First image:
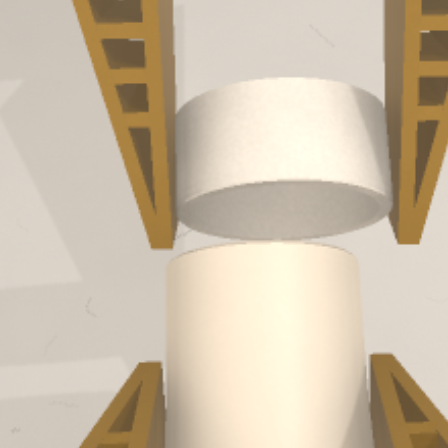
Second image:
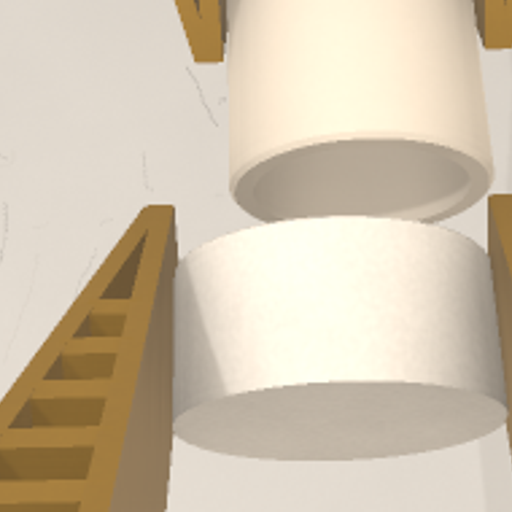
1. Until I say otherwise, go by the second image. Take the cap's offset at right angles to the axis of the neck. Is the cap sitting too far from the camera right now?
Yes

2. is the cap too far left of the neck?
yes

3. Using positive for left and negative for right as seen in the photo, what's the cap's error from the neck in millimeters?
+4 mm

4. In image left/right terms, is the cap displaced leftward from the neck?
Yes
